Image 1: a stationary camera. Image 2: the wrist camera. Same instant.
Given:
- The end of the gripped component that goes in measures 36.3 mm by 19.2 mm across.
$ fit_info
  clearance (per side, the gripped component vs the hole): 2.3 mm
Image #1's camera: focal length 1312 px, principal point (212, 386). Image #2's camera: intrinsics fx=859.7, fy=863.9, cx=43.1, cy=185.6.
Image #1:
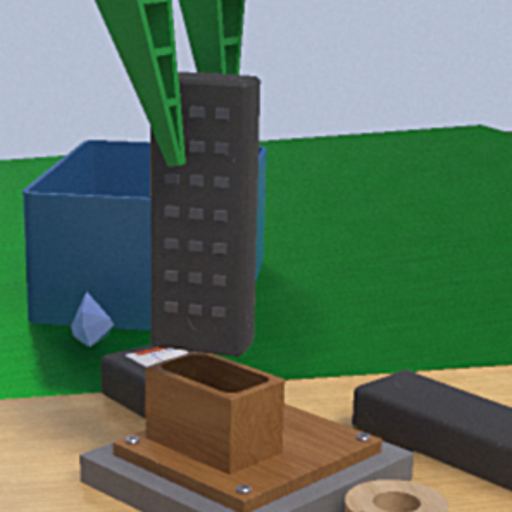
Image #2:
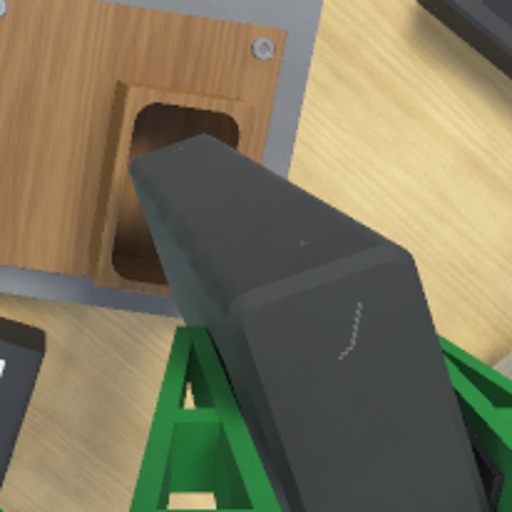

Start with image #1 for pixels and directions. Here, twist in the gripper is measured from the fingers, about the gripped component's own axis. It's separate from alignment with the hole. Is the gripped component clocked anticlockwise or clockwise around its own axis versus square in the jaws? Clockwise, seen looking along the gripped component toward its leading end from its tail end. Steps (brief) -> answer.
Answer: Across its leading end, its midline runs from (160, 340) to (245, 349)
Square in the fingers, that would run from (167, 335) to (238, 354)
So it's rolled about 20° anticlockwise
=> Anticlockwise

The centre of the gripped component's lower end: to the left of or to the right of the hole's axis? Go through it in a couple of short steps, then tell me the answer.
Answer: Leading end at (202, 344), hole at (214, 372)
Gap along the axis ≈ 11.2 mm
Pushed straight in, it lands at (202, 372)
Its miss has a component of 12.3 px to the left
Scale that way ≈ 2.62 px/mm
Offset = 12.3 / 2.62 = 4.7 mm
=> Left

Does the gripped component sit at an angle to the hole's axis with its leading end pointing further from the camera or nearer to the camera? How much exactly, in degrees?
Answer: 0°

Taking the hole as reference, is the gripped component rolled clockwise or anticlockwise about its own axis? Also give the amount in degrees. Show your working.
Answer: Across its leading end, its midline runs from (160, 340) to (245, 349)
Matched to the hole, that would run from (171, 334) to (234, 356)
So it's rolled about 29° anticlockwise
=> 29° anticlockwise

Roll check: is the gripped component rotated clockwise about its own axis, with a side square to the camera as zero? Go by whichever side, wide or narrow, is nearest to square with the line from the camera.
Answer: Yes

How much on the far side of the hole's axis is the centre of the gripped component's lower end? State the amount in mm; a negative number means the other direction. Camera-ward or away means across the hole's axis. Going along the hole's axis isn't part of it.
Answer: 0.0
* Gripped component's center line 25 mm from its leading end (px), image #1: (203, 281)
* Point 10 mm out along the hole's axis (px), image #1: (214, 348)
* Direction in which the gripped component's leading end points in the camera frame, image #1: [-0.01, 0.93, 0.37]
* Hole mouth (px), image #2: (174, 197)
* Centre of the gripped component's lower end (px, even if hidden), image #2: (195, 224)
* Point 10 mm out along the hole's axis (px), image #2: (181, 206)
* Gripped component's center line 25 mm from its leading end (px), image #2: (218, 253)
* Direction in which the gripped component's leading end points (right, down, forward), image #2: [0.00, -0.17, 0.99]
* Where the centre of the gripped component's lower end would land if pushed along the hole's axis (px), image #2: (186, 214)

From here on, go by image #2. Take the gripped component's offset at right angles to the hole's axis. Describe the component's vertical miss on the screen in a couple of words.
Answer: Too far down

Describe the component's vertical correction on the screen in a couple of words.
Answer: Move it up

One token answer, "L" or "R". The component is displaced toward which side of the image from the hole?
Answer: R

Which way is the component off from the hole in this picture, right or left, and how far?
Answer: Right, 2.8 mm
